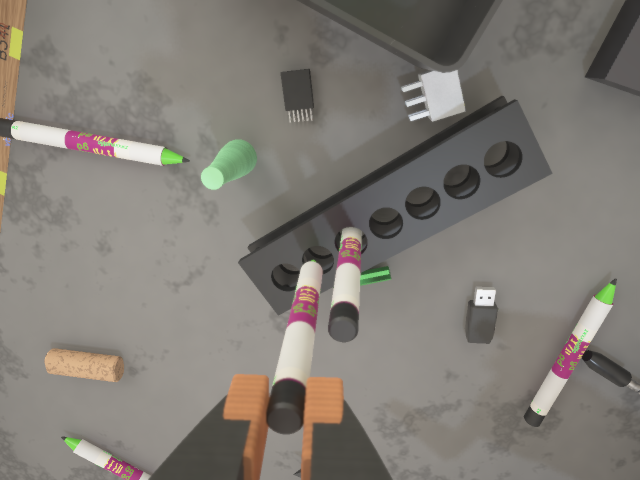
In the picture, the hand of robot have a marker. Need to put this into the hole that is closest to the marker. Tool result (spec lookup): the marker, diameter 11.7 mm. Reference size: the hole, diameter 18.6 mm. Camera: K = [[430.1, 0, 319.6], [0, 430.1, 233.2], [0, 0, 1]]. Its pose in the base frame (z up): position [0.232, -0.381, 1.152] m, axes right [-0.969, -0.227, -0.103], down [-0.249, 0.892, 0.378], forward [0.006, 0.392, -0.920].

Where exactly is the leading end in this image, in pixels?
(313, 260)
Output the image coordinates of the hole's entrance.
(317, 260)
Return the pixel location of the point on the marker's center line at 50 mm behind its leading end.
(306, 302)
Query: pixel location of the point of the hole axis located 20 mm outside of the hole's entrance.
(313, 276)
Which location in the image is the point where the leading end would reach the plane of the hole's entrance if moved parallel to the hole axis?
(314, 256)
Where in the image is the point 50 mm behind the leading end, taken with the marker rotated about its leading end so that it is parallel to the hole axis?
(300, 307)
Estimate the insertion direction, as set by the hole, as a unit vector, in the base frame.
[0.00, 0.00, -1.00]
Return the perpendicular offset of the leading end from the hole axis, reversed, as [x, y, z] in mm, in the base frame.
[-2.4, 1.8, 0.0]
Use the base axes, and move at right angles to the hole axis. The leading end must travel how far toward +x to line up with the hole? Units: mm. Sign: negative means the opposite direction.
-2.4
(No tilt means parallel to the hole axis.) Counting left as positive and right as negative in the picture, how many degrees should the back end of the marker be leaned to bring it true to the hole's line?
2°
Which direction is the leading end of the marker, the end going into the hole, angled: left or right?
left
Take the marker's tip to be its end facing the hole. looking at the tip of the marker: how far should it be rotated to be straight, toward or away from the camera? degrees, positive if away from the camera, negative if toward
-4°
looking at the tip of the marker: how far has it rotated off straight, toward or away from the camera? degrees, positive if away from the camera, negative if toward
+4°
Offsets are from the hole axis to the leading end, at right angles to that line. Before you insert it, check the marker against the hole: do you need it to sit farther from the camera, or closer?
Farther
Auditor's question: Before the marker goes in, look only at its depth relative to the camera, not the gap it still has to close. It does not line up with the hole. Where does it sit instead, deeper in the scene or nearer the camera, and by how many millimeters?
Nearer the camera, 1.8 mm
